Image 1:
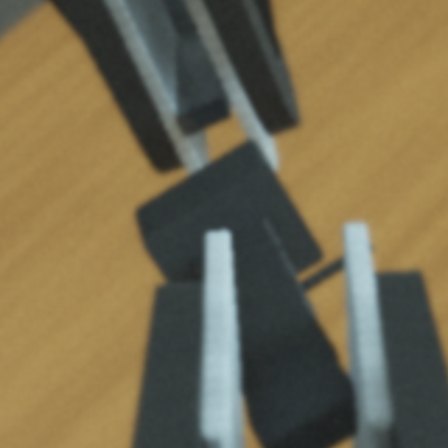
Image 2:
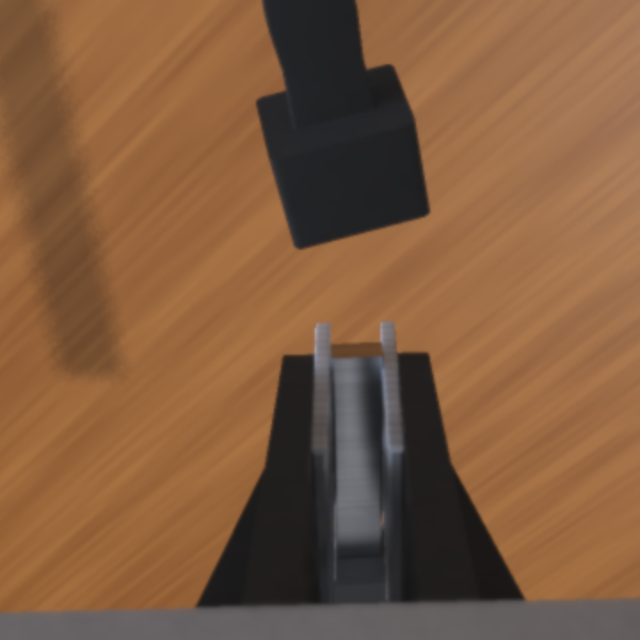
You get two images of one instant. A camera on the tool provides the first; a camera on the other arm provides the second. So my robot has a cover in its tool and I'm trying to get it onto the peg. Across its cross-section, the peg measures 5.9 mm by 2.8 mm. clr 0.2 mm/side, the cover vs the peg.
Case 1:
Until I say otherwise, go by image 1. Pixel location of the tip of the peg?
[203, 117]
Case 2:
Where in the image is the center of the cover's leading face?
[220, 218]
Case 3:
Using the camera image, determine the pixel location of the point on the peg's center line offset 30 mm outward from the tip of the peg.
[203, 247]
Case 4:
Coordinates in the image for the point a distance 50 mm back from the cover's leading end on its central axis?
[297, 393]
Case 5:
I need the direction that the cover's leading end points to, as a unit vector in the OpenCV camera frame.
[-0.18, -0.34, 0.92]
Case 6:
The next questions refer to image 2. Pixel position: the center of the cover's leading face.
[353, 202]
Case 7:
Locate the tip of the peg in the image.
[357, 350]
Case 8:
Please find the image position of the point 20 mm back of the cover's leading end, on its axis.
[315, 31]
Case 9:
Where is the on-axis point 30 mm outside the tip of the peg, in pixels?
[355, 95]
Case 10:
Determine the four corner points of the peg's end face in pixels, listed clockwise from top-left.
[330, 344], [381, 341], [384, 356], [331, 358]
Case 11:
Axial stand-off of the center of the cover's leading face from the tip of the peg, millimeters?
16.2 mm
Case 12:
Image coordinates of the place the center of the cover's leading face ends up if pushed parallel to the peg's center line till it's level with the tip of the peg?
[354, 327]
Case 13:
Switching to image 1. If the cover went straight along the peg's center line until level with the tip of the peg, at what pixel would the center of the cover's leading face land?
[219, 150]
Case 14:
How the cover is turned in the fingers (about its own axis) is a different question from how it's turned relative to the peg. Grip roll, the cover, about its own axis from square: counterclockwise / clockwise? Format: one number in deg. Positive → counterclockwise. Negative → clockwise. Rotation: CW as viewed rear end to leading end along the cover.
27
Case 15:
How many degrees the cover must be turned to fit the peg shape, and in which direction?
6° clockwise
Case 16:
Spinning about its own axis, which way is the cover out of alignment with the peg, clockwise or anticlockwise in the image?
It's out anticlockwise.
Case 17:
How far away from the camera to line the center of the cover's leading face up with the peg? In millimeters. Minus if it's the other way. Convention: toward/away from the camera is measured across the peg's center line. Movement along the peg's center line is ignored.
-4.0
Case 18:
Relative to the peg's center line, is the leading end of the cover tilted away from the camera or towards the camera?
Away
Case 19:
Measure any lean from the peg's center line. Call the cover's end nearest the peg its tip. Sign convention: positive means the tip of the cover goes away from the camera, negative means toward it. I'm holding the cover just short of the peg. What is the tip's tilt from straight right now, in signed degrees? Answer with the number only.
11
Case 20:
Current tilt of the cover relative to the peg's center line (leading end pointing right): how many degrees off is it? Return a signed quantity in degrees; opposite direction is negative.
-6
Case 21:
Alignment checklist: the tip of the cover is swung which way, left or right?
left
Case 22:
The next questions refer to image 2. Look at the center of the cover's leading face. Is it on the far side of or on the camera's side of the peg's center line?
Far side
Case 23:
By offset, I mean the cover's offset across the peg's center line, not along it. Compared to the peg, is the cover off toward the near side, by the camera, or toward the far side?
Toward the far side, 4.3 mm.
